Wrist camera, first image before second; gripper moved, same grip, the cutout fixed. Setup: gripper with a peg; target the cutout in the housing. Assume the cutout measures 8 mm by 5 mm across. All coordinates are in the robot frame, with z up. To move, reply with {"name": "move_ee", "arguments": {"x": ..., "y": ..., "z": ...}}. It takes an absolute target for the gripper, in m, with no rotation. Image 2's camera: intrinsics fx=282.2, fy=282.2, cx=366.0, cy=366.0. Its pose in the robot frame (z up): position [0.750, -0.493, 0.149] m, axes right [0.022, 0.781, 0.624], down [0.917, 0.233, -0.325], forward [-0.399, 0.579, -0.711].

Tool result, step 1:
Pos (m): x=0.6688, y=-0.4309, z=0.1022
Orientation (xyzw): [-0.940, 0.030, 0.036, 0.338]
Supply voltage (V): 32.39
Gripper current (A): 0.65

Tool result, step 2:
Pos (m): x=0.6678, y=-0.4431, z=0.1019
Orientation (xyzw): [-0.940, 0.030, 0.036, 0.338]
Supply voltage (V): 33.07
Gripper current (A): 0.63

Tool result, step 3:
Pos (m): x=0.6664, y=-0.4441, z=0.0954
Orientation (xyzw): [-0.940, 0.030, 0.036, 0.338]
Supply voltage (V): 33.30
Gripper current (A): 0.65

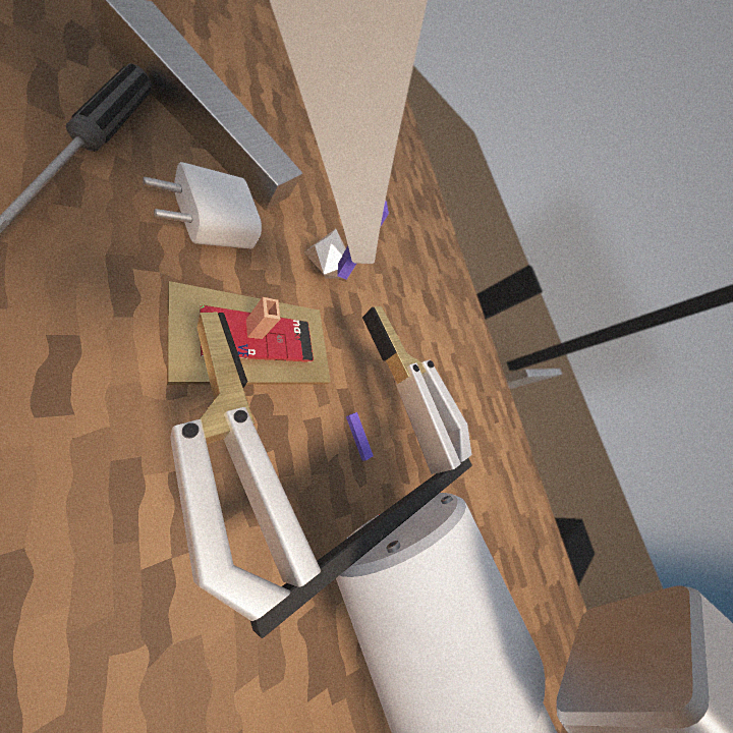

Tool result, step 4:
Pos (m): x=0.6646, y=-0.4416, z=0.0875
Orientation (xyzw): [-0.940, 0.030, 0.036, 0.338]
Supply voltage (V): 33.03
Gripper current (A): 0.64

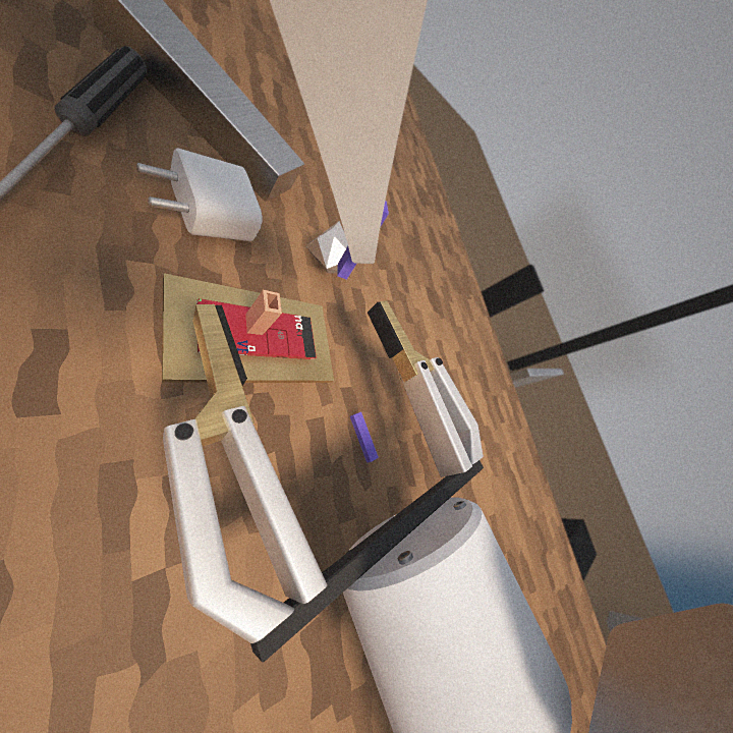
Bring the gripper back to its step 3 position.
{"name": "move_ee", "arguments": {"x": 0.6664, "y": -0.4441, "z": 0.0954}}
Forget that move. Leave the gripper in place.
{"name": "move_ee", "arguments": {"x": 0.6646, "y": -0.4416, "z": 0.0875}}
